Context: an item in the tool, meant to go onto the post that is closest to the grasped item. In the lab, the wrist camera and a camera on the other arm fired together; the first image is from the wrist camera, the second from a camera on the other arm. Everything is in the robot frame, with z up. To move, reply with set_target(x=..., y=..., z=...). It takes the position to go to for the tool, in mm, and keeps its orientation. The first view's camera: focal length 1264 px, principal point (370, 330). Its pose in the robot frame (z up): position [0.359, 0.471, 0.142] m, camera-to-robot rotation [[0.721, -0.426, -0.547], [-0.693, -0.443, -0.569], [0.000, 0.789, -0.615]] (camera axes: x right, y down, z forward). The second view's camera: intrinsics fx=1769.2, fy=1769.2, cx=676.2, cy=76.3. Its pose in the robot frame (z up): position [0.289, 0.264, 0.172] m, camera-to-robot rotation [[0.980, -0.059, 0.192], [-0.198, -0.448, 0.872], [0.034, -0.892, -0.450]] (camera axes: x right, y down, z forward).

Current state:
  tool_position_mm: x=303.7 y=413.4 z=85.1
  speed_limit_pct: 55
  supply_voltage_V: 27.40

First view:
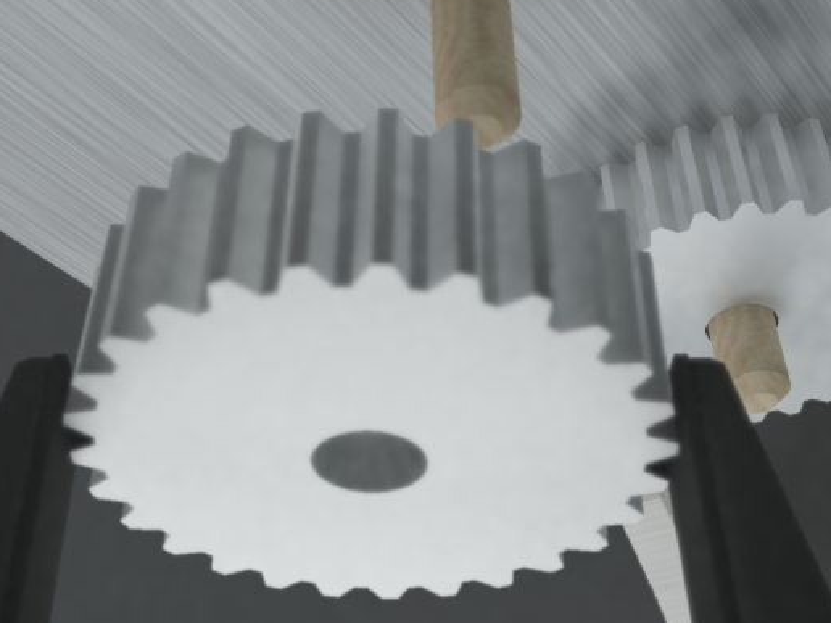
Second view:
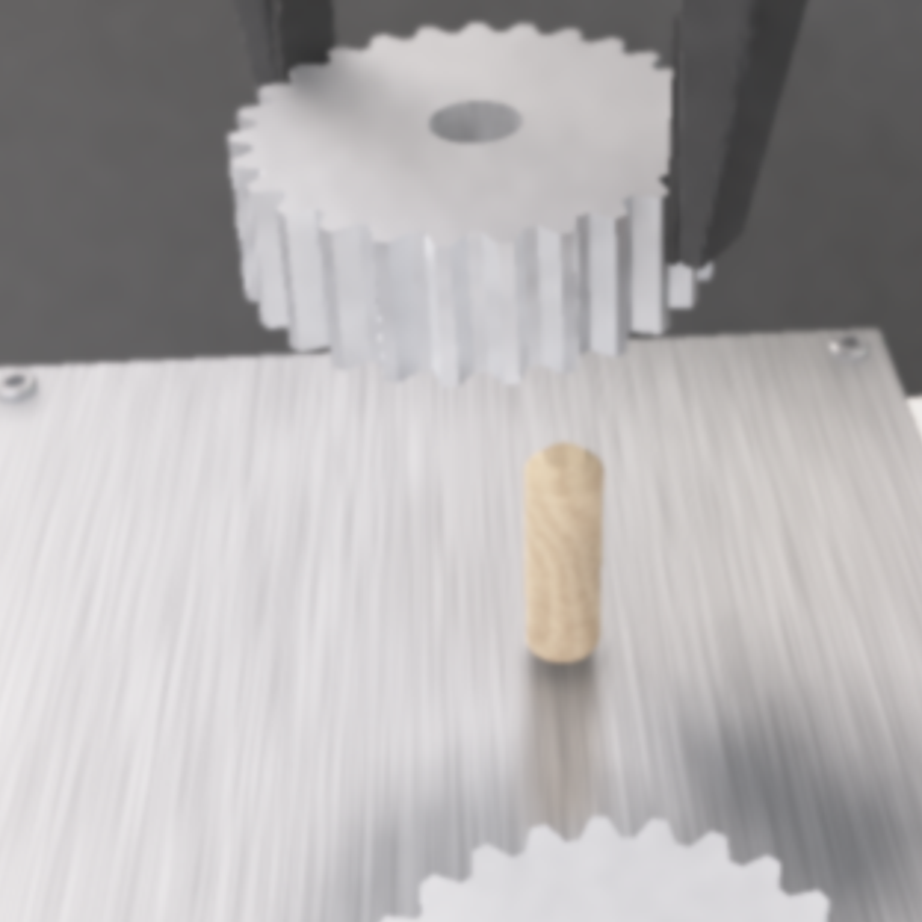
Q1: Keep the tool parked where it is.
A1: set_target(x=303.7, y=413.4, z=85.1)

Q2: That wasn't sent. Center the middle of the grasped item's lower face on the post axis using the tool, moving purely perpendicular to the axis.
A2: set_target(x=311.1, y=407.1, z=85.1)
